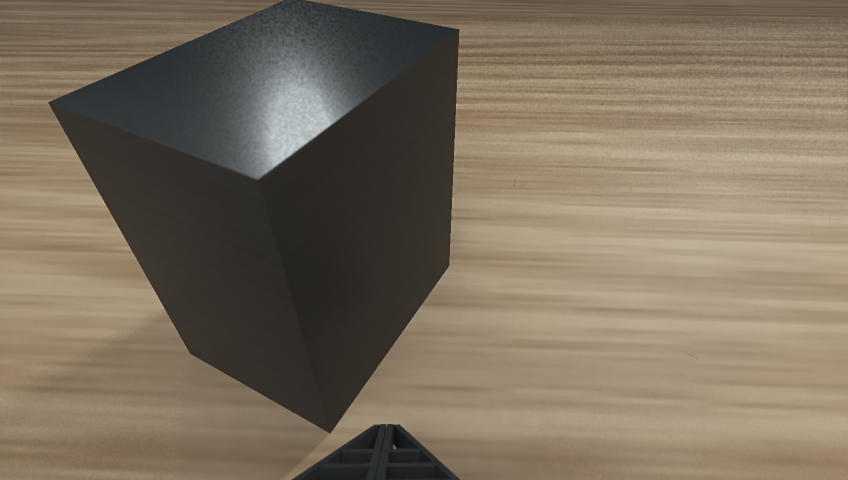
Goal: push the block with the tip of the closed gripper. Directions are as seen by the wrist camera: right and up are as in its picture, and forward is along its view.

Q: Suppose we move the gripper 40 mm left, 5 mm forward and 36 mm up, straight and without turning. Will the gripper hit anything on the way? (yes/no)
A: yes

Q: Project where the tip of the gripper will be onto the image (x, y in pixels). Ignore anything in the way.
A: (243, 296)
